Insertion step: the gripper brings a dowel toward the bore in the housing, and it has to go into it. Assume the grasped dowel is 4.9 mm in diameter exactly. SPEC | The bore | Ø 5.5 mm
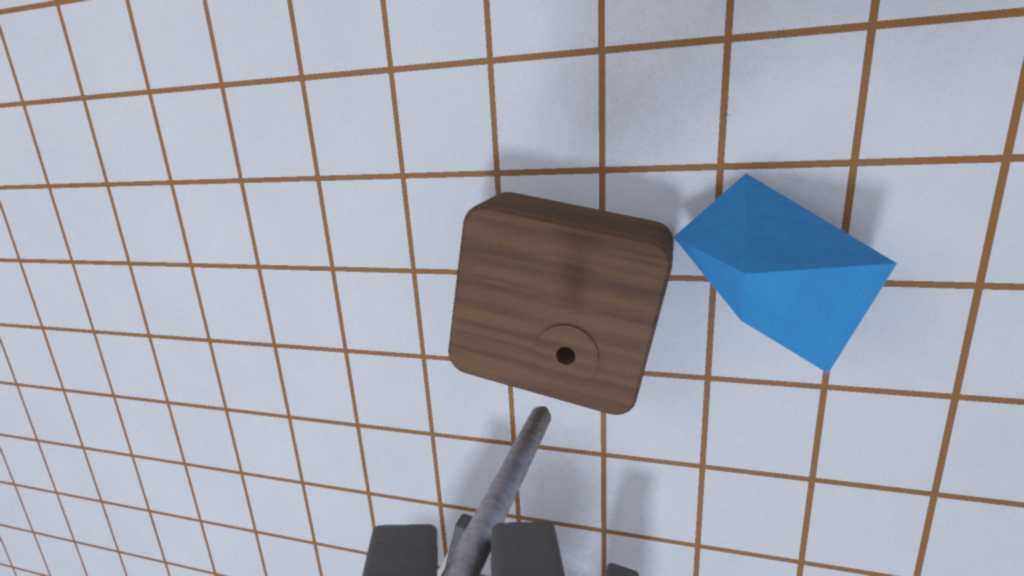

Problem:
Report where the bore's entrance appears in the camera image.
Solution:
x=565, y=355
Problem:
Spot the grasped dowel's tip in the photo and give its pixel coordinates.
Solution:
x=543, y=410
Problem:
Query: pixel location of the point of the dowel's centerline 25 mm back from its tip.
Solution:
x=514, y=467
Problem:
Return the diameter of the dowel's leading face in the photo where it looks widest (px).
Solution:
11
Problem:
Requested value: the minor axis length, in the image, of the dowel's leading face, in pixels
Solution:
10
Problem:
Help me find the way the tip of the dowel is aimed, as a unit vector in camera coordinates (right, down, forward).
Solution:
[0.28, -0.23, 0.93]
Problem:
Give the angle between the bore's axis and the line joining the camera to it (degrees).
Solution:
27
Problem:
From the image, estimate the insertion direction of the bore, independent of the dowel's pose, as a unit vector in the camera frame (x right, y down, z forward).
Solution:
[0.29, -0.31, 0.91]
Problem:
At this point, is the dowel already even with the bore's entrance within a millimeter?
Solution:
no
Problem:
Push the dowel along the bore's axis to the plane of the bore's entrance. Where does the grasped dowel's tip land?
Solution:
x=567, y=357
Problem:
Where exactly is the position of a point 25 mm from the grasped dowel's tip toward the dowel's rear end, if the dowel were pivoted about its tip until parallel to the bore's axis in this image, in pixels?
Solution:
x=514, y=477
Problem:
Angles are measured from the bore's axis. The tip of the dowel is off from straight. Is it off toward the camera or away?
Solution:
away
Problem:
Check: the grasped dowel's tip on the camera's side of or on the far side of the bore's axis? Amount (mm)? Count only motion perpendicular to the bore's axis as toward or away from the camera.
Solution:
0.2 mm to the far side
